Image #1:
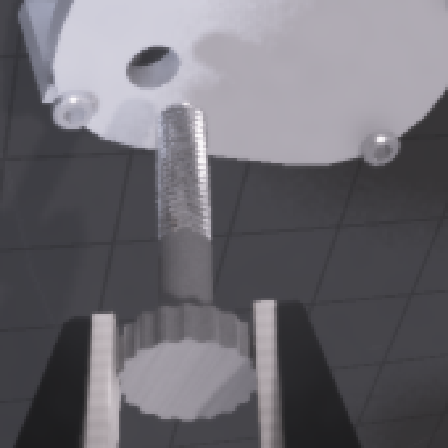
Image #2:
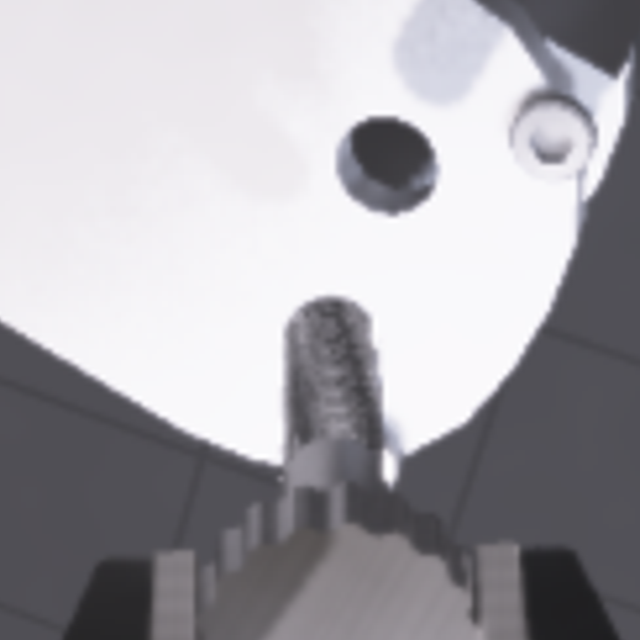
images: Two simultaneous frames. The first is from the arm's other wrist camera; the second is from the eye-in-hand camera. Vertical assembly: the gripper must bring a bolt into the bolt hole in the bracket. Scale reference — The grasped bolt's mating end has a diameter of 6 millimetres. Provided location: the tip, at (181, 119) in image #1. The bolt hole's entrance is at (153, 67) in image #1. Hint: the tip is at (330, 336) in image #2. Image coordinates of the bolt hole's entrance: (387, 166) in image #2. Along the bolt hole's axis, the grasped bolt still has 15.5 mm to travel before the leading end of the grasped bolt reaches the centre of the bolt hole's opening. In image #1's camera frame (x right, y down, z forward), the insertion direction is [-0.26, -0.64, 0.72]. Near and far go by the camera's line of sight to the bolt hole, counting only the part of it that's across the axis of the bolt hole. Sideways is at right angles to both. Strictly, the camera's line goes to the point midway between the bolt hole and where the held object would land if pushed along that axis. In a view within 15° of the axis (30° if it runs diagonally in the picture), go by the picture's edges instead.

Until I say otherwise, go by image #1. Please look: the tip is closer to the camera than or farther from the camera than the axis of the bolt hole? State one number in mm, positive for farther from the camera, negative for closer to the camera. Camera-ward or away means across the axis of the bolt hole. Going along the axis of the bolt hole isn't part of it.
-5
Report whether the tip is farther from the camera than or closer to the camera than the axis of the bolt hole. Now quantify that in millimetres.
closer, 5 mm
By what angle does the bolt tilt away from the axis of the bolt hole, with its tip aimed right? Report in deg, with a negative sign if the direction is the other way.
14
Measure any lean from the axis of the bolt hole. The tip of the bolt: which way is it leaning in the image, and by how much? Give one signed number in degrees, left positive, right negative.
-14°
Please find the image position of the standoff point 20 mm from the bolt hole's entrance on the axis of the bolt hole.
(194, 176)
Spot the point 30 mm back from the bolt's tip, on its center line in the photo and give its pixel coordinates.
(186, 324)
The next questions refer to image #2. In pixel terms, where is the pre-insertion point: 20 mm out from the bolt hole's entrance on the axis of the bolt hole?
(314, 290)
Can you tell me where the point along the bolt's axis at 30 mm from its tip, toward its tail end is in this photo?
(336, 578)
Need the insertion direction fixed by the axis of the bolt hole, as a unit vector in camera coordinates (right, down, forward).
[0.24, -0.23, 0.94]
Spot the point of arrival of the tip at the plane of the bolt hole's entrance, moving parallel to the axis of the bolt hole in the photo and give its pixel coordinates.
(385, 237)
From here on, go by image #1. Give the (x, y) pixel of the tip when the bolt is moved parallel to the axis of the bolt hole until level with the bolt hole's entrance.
(150, 37)
